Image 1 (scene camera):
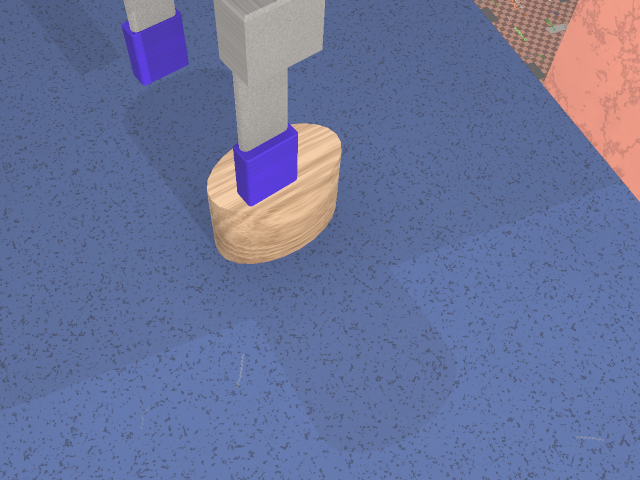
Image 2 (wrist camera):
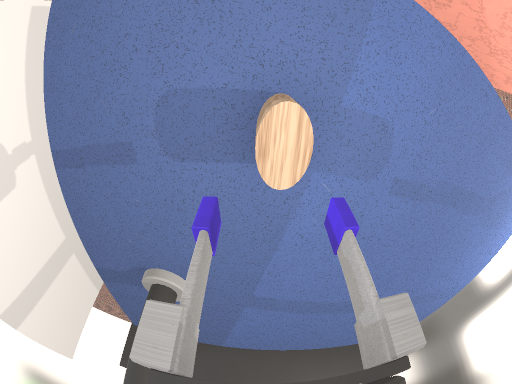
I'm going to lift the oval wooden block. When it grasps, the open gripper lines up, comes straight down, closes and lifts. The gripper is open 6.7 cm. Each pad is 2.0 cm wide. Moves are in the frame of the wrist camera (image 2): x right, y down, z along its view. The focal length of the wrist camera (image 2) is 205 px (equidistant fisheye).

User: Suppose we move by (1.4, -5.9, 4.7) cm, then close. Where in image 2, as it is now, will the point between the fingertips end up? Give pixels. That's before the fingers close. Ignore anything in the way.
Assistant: (284, 137)

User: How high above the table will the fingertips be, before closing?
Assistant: 0.9 cm

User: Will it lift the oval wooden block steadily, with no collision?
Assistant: Yes.

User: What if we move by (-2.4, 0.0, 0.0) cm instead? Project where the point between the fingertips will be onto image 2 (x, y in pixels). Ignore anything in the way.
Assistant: (235, 211)

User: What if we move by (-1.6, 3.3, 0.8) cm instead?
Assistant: (248, 259)
